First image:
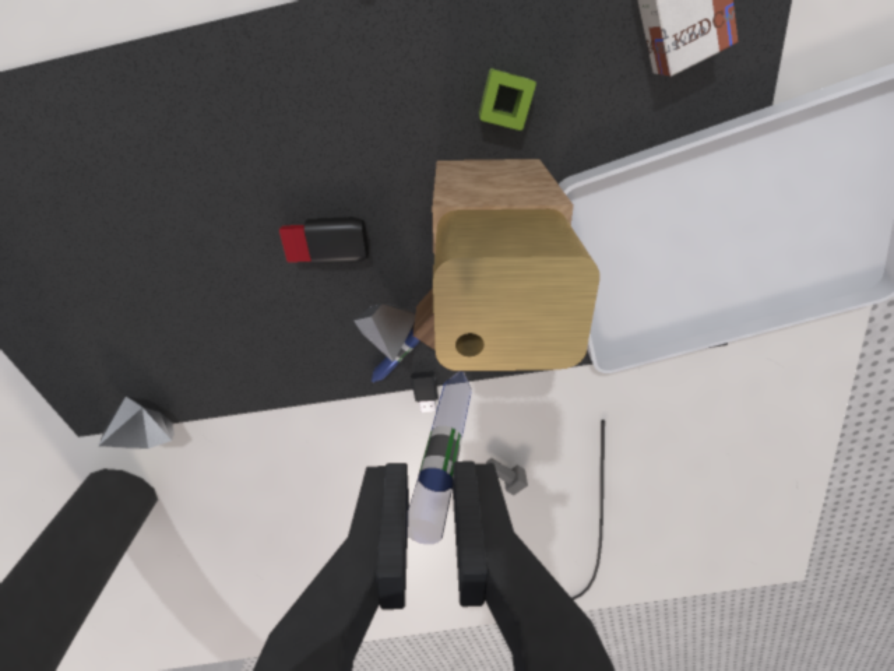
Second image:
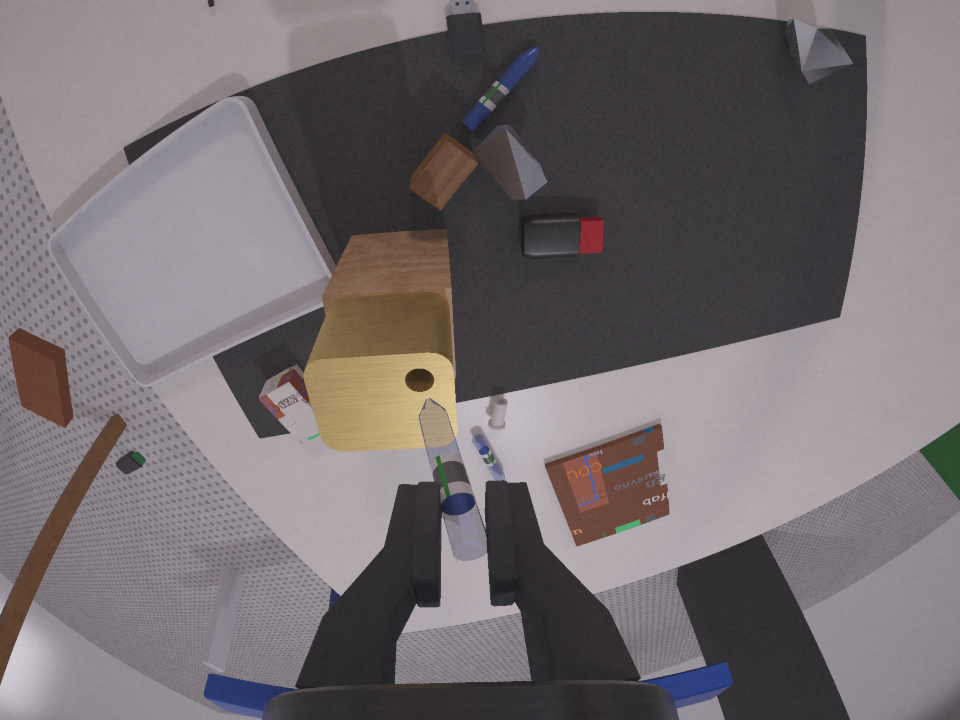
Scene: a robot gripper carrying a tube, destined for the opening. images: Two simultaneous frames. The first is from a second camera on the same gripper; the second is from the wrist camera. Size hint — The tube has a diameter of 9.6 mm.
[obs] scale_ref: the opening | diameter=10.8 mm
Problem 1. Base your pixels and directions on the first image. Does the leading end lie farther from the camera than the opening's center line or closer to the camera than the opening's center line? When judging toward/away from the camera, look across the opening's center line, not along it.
farther
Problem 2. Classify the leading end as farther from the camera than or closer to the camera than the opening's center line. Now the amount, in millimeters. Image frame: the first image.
farther, 1.8 mm
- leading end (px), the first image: (461, 373)
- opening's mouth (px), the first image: (469, 345)
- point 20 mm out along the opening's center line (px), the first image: (472, 379)
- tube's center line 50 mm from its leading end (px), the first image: (432, 493)
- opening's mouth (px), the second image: (419, 380)
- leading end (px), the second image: (428, 400)
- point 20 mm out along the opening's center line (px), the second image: (418, 415)
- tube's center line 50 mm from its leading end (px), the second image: (461, 516)
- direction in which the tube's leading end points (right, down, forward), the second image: [-0.25, -0.53, 0.81]
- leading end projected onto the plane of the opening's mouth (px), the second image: (428, 375)
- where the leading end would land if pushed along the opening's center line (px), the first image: (460, 349)
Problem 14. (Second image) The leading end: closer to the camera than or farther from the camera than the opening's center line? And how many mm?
closer, 2.3 mm
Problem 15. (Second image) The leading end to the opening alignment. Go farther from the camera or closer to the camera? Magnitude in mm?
farther, 2.3 mm
